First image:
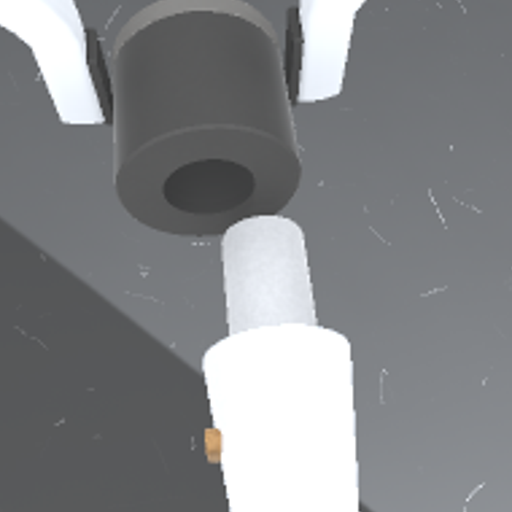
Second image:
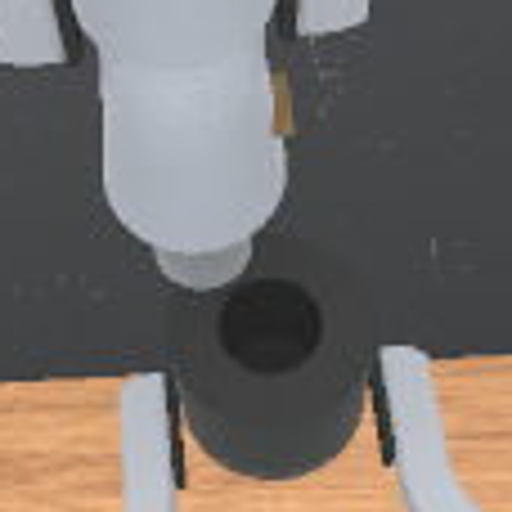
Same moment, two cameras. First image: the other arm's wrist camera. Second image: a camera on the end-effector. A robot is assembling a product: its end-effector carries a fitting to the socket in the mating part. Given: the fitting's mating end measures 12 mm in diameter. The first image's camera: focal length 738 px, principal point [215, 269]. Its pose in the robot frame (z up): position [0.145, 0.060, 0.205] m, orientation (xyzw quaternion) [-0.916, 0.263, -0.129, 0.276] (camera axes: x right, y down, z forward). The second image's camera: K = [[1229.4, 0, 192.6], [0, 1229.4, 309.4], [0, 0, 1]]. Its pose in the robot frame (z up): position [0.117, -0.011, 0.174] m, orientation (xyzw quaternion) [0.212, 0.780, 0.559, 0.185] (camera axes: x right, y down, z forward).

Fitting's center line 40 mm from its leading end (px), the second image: [182, 59]
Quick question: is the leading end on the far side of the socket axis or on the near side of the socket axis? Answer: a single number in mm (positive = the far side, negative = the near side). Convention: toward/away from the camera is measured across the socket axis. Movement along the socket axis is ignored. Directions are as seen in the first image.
11
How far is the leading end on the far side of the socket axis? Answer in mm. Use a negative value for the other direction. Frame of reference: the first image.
11
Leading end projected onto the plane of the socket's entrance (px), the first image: [260, 224]
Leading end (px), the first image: [261, 237]
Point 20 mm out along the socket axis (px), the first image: [223, 320]
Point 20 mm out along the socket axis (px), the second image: [266, 252]
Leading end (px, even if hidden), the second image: [202, 246]
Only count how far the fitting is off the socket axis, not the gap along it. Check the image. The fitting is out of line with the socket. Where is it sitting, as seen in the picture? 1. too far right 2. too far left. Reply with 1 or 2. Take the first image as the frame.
1
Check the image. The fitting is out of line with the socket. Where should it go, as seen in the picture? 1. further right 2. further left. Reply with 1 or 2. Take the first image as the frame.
2
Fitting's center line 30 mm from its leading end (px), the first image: [286, 437]
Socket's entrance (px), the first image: [209, 188]
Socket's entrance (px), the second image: [269, 325]
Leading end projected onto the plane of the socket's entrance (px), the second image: [204, 254]
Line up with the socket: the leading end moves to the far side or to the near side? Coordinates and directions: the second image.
Near side
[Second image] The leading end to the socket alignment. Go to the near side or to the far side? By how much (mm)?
Near side, 10 mm
